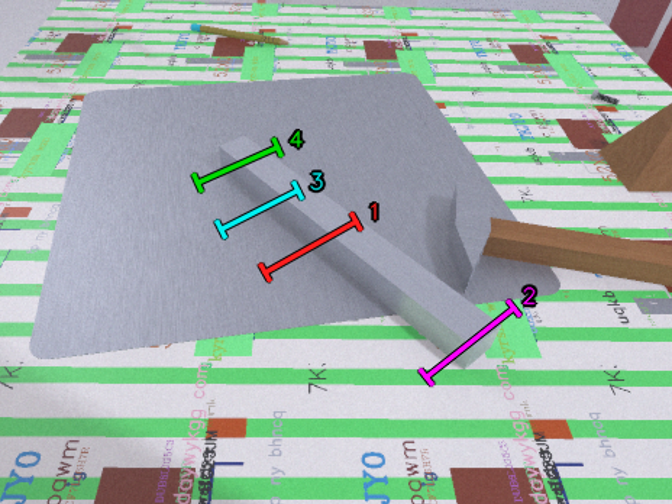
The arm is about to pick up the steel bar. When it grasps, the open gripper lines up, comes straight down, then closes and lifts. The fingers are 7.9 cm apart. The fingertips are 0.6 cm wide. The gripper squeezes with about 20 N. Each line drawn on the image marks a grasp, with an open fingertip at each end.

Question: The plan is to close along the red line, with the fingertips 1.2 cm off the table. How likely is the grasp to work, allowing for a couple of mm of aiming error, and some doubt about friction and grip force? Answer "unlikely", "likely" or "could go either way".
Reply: likely
